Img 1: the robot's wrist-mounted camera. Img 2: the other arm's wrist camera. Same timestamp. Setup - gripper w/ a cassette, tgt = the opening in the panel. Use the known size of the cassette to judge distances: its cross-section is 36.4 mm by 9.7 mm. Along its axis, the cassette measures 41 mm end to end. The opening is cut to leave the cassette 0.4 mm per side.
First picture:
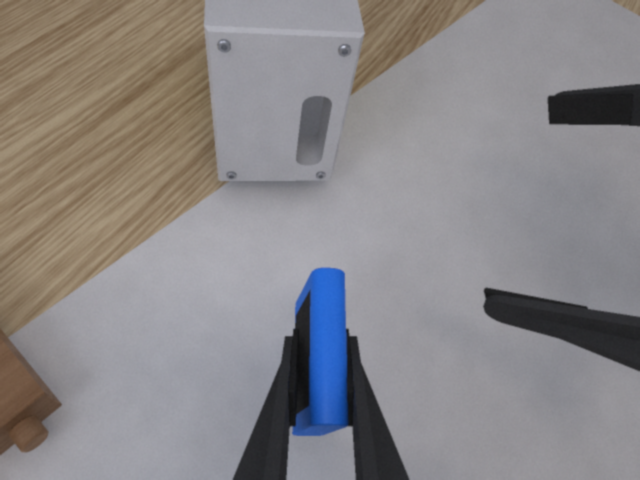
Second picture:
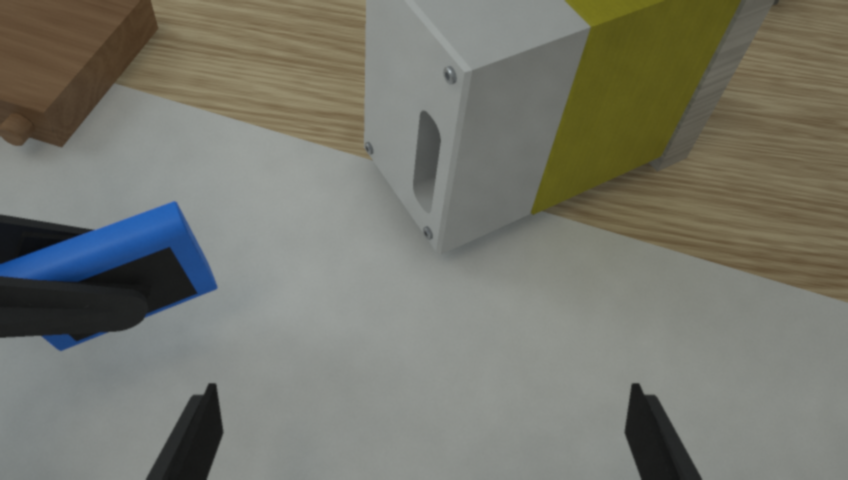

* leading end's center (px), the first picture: (318, 289)
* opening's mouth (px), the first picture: (312, 133)
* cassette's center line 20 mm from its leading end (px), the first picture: (317, 353)
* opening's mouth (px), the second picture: (425, 164)
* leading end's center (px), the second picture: (198, 247)
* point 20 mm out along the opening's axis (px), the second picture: (360, 191)
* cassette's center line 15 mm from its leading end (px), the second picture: (138, 270)
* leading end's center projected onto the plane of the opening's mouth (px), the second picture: (418, 159)
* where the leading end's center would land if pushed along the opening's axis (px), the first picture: (302, 136)

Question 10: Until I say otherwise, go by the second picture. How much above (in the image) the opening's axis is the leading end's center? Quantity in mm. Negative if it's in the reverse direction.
2.1

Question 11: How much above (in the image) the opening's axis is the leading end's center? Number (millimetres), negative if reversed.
2.1

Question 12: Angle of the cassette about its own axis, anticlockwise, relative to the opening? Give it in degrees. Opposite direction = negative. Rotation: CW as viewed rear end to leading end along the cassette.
-4.6

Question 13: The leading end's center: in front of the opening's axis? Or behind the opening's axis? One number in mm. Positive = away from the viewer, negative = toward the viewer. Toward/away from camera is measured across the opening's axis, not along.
3.4

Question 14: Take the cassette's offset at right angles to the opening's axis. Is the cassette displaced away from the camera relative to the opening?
Yes

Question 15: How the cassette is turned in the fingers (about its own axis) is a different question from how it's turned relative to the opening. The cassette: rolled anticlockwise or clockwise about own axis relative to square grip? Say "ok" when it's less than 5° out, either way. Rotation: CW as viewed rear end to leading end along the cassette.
clockwise

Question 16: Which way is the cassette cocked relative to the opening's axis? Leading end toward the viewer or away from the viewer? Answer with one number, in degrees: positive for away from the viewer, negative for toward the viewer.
-7.1
